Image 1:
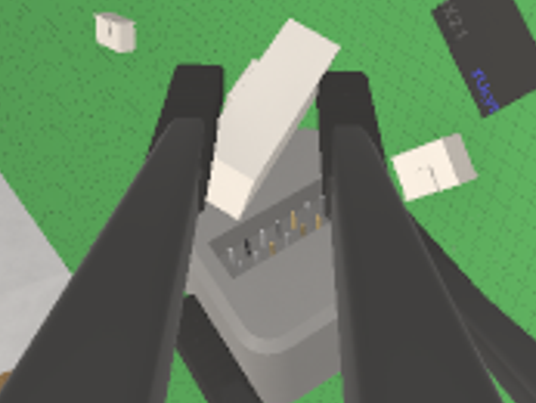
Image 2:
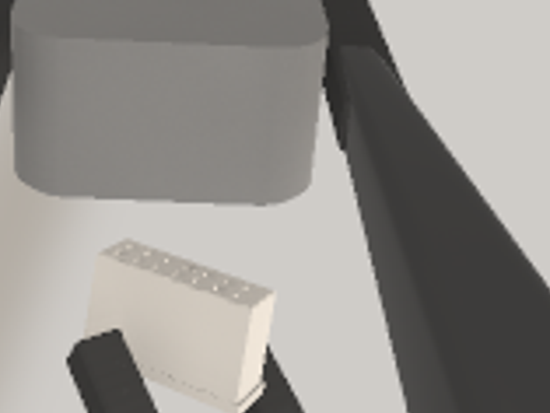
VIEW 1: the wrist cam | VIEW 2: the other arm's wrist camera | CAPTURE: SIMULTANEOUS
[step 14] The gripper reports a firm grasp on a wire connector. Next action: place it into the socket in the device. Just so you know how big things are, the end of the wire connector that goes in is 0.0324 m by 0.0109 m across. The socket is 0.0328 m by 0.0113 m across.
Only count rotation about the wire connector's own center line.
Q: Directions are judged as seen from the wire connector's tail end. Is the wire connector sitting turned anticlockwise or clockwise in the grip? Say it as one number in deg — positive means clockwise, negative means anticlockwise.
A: 27

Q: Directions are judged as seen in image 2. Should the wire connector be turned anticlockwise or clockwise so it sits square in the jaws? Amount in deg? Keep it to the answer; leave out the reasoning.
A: Clockwise, 27°

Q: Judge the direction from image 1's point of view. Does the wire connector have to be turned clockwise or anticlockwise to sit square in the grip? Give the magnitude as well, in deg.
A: Anticlockwise, 27°

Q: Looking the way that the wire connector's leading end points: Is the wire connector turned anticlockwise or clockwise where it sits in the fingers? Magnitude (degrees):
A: Clockwise, 27°
